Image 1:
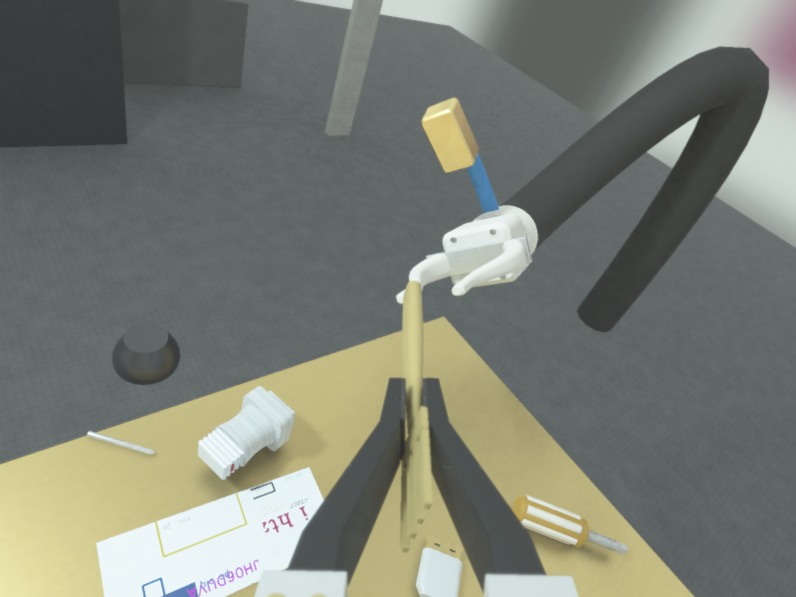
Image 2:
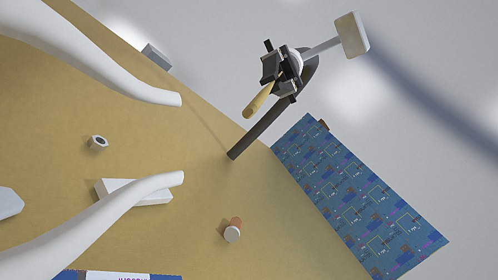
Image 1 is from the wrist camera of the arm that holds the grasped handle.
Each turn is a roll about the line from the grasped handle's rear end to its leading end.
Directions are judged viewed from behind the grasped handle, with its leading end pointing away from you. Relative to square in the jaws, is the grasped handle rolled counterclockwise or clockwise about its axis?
clockwise
